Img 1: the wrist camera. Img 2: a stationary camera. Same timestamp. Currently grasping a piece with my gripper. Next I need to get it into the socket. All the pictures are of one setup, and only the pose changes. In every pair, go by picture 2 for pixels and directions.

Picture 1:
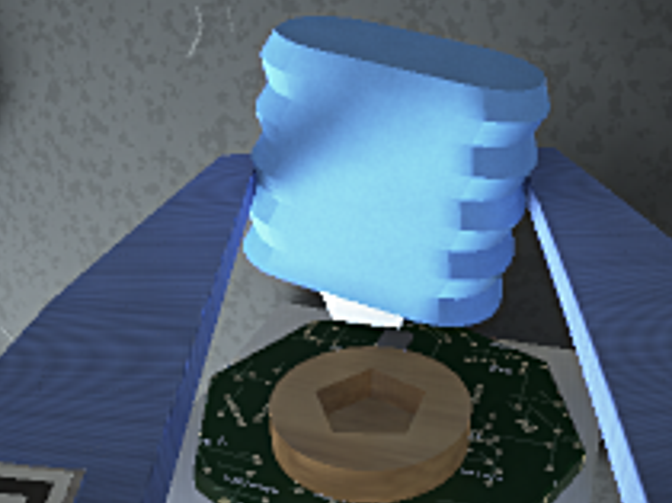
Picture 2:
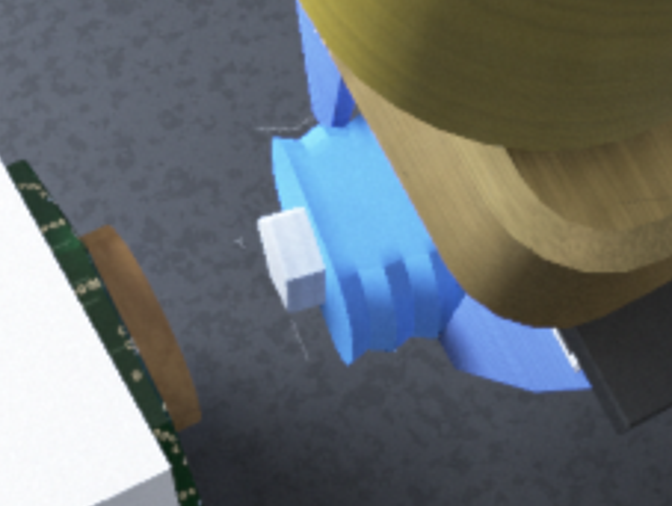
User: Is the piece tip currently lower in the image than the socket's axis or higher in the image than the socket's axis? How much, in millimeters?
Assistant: 1.0 mm higher
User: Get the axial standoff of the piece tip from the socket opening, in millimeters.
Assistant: 25.5

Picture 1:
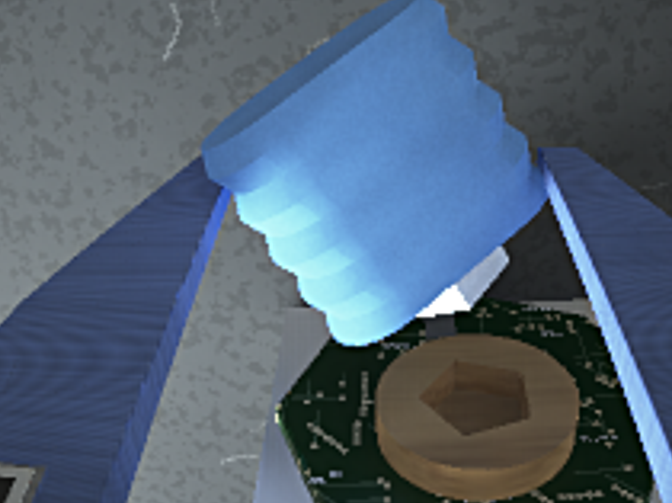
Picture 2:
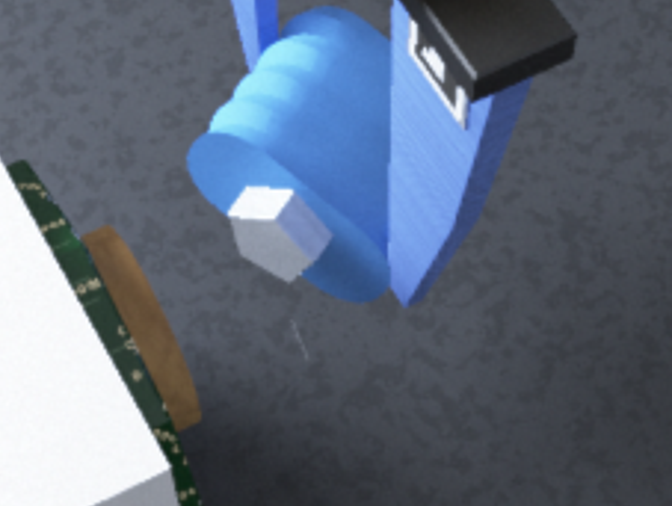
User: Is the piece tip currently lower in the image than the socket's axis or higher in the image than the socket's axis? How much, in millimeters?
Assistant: 4.0 mm higher
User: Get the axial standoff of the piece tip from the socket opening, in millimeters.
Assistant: 26.9
